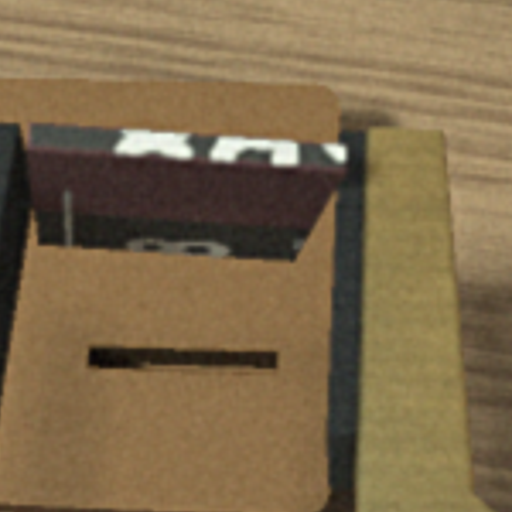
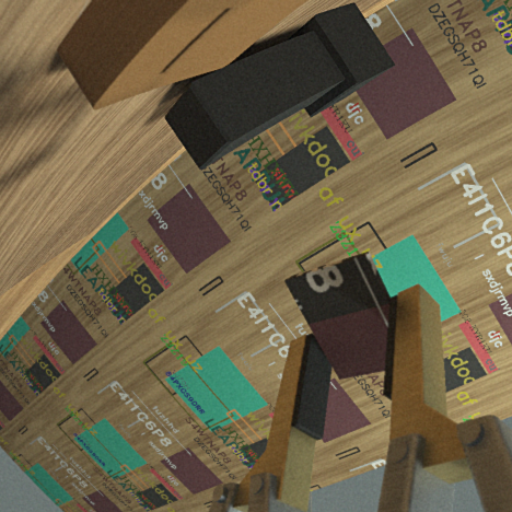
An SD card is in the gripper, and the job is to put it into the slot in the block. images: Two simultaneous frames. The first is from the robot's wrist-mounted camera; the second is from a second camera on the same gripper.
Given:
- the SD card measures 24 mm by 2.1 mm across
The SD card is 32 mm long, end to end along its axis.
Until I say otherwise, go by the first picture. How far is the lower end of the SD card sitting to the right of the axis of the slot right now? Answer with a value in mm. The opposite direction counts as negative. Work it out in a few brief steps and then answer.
Leading end at (166, 243), slot at (182, 359)
Gap along the axis ≈ 61.8 mm
Pushed straight in, it lands at (220, 360)
Its miss has a component of 37.6 px to the right
Scale that way ≈ 7.67 px/mm
Offset = 37.6 / 7.67 = 4.9 mm
=> 4.9
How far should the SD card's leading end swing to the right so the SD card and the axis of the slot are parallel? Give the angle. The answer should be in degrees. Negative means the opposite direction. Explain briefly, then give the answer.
Leading end at (166, 243)
30 mm back along its center line: (186, 153)
If it were straight, that would be at (123, 146)
The difference has a component of 62.6 px to the right
At about 13.08 px/mm, that's 62.6 / 13.08 = 4.8 mm
Its tail end leans asin(4.8 / 30) = 9° that way, so its leading end points to the left
=> 9
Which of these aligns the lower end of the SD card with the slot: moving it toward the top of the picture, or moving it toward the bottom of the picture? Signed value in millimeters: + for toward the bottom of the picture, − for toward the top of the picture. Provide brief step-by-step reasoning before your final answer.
Leading end at (166, 243), slot at (182, 359)
Gap along the axis ≈ 61.8 mm
Pushed straight in, it lands at (220, 360)
Its miss has a component of 0.6 px toward the bottom of the picture
Scale that way ≈ 7.59 px/mm
Offset = 0.6 / 7.59 = 0.1 mm
=> -0.1
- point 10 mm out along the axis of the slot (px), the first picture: (174, 345)
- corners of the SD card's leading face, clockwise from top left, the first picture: (39, 223), (294, 240), (294, 262), (37, 245)
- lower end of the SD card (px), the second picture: (324, 266)
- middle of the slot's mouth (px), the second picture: (192, 42)
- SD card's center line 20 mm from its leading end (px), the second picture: (359, 333)
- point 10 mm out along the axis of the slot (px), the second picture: (215, 76)
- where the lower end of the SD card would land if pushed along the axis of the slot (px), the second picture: (179, 55)
